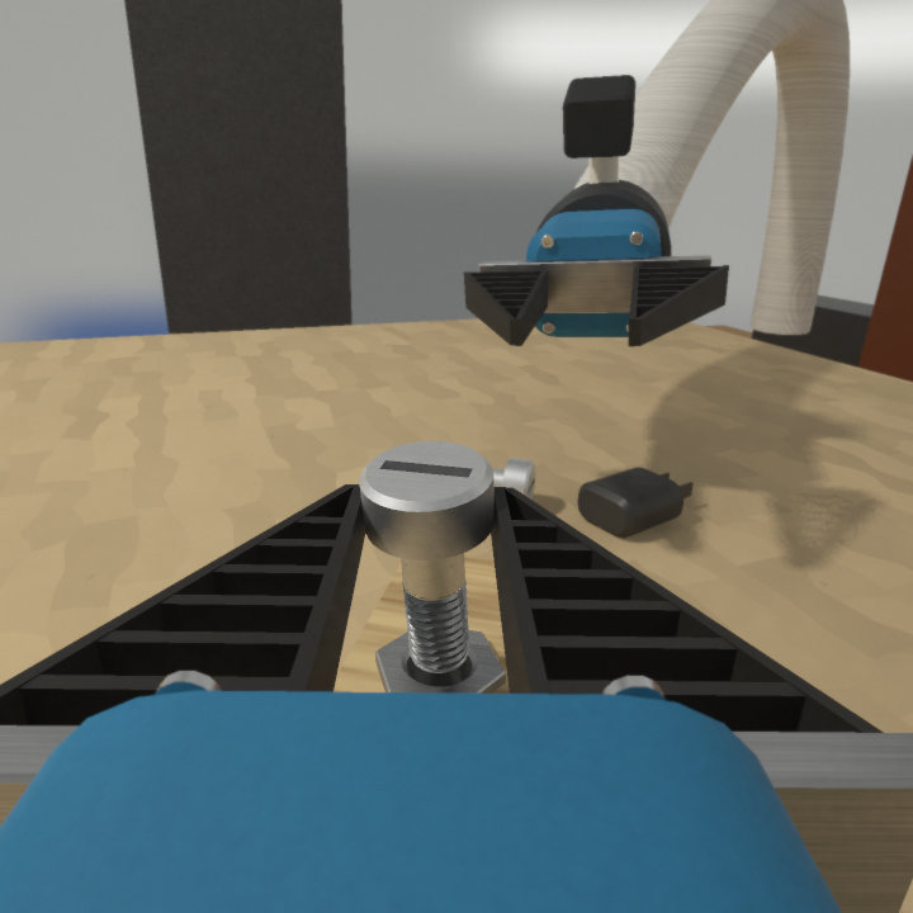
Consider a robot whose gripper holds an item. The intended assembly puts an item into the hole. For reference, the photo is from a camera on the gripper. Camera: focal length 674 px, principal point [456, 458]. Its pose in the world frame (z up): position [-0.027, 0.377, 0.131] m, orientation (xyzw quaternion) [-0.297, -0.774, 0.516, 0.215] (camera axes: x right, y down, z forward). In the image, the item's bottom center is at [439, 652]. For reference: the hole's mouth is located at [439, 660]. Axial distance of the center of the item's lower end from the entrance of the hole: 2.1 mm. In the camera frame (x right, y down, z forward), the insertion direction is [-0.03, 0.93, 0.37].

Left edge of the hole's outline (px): [406, 659]
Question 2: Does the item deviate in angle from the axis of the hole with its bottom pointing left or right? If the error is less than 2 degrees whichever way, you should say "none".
Right
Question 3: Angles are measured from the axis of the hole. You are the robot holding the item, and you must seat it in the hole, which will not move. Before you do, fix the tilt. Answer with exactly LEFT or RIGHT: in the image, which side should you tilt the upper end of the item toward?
RIGHT
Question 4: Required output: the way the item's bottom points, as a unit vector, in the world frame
[-0.13, -0.04, -0.99]
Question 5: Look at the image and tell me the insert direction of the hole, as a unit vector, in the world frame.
[0.00, 0.00, -1.00]
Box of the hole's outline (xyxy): [406, 640, 472, 682]
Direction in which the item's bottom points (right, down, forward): [0.04, 0.87, 0.48]
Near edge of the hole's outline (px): [439, 682]
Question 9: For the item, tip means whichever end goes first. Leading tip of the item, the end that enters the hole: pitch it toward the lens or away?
Toward the lens
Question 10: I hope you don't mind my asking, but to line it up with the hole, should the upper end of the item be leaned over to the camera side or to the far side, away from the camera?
Far side
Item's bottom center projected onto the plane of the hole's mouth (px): [439, 660]
